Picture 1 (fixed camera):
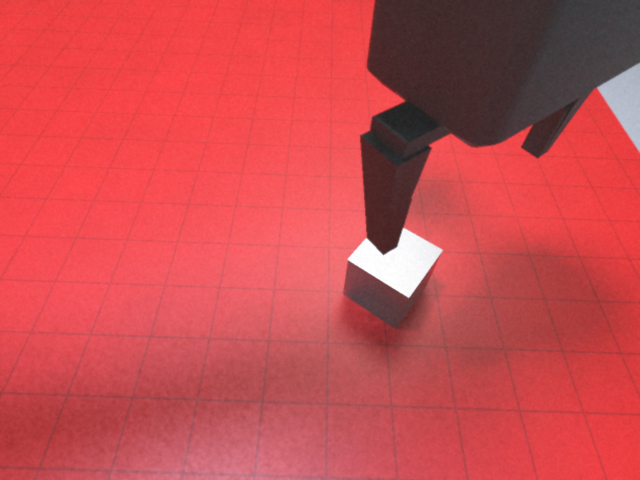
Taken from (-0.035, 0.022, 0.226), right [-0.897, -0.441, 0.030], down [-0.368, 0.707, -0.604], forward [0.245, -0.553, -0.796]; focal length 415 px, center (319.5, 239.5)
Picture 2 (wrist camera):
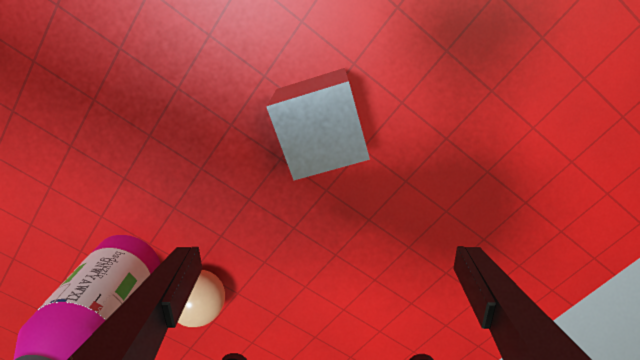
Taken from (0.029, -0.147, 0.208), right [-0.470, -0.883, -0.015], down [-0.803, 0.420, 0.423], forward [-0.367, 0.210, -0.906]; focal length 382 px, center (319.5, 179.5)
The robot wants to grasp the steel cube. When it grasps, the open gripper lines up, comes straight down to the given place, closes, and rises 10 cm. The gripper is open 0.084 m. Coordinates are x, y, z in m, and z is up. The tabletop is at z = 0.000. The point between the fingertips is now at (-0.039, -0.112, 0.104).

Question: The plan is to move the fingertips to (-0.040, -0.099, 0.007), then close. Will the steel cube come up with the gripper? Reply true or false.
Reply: false

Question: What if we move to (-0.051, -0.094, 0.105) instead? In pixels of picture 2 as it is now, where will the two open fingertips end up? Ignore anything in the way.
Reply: (178, 302) and (417, 303)

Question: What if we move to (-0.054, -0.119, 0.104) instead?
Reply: (242, 280) and (488, 280)

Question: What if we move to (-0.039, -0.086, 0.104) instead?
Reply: (141, 285) and (383, 285)

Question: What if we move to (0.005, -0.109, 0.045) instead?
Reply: (175, 101) and (370, 100)

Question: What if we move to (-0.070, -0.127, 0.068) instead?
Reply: (294, 244) and (486, 244)

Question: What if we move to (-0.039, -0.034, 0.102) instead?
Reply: (35, 330) and (254, 331)

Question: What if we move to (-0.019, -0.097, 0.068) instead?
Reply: (168, 179) and (373, 179)
